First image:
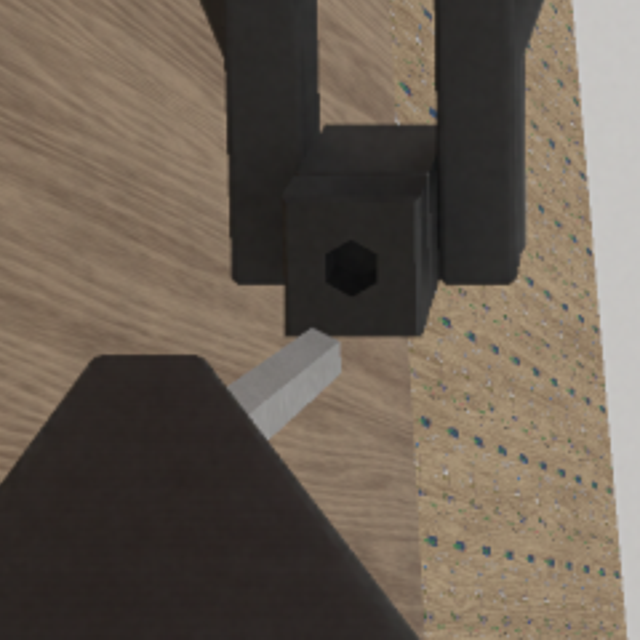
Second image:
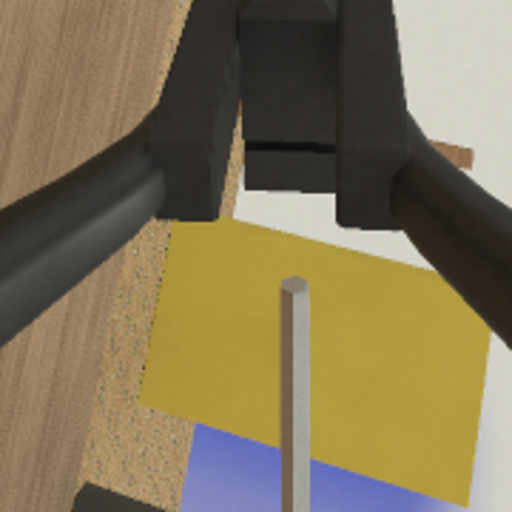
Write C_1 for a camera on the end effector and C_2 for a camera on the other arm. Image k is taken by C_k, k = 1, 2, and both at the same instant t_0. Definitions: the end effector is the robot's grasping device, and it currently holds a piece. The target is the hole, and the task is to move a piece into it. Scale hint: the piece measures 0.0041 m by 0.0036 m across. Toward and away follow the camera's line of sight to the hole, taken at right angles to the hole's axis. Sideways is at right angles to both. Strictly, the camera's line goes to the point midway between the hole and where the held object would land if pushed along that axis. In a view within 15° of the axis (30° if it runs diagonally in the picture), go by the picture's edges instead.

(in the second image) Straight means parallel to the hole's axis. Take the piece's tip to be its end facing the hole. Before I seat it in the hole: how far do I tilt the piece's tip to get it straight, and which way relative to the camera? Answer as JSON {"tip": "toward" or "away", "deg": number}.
{"tip": "toward", "deg": 13}

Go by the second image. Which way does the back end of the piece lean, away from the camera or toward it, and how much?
Toward the camera, 13 degrees.

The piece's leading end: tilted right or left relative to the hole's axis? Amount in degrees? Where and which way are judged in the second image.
0 degrees

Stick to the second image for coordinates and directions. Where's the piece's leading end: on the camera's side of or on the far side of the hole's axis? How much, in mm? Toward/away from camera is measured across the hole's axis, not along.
0.1 mm to the far side
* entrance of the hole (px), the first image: (351, 268)
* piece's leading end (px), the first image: (314, 359)
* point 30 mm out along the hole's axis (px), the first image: (286, 416)
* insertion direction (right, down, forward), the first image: [-0.01, -0.11, 0.99]
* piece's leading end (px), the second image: (294, 284)
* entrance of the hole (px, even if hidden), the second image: (292, 160)
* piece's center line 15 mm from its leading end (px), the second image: (295, 395)
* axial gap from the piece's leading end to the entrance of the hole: 19.4 mm
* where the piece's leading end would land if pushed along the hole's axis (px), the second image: (293, 159)
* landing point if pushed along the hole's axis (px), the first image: (353, 269)
